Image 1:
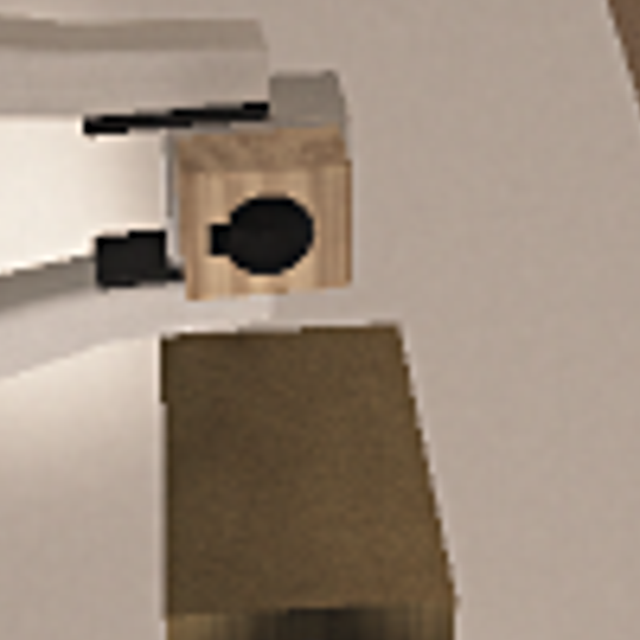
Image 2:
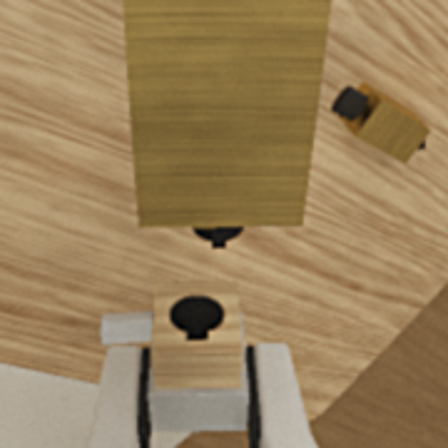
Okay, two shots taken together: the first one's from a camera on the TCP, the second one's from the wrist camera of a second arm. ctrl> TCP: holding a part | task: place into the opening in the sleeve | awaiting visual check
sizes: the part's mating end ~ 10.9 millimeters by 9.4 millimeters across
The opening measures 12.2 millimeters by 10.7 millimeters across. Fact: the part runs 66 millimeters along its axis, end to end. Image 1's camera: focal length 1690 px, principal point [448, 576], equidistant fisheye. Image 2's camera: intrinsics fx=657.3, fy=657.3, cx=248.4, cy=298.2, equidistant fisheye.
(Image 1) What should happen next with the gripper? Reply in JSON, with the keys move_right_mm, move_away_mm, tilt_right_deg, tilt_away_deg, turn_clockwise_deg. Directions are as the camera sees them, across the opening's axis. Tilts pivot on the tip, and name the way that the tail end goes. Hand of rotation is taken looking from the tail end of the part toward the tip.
{"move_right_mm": 2.5, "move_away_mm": -3.4, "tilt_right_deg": 4, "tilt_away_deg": 1, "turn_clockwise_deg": 0}
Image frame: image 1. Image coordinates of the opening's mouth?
[268, 235]
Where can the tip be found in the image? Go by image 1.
[276, 372]
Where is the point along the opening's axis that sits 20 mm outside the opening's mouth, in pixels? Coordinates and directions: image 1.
[289, 325]
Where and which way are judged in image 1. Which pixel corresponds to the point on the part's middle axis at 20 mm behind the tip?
[288, 486]
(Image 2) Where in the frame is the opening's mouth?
[197, 314]
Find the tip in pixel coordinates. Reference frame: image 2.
[217, 225]
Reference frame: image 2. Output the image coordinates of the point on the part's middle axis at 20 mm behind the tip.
[219, 127]
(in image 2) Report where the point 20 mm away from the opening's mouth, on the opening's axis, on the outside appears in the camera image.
[196, 234]
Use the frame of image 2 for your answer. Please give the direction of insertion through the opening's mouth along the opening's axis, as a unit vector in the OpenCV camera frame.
[-0.04, 0.73, 0.69]
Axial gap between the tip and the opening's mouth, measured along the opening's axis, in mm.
23.3 mm
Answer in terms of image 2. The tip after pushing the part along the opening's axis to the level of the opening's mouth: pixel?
[216, 320]
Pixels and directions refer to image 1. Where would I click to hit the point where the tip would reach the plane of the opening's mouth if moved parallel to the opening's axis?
[253, 263]
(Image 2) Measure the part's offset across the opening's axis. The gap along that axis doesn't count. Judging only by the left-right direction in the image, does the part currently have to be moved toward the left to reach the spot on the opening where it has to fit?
Yes
